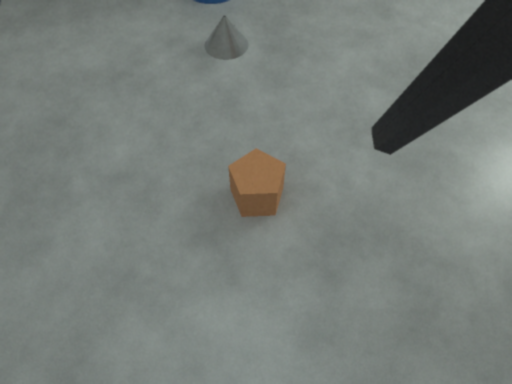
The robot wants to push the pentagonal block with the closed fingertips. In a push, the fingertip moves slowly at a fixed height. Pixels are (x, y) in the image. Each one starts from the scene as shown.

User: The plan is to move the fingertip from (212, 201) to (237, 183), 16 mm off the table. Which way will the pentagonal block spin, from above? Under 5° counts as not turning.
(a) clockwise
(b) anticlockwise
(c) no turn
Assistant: a

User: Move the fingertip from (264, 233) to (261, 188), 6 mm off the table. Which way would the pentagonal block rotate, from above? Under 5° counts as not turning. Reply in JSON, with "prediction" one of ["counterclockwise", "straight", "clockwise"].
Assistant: {"prediction": "counterclockwise"}

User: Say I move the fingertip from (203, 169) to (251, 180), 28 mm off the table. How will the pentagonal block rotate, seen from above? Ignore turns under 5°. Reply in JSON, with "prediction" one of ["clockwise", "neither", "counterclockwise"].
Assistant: {"prediction": "neither"}

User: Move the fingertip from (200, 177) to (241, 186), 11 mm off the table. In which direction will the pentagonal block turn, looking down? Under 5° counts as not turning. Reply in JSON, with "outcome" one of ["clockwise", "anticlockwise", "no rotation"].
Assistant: {"outcome": "no rotation"}
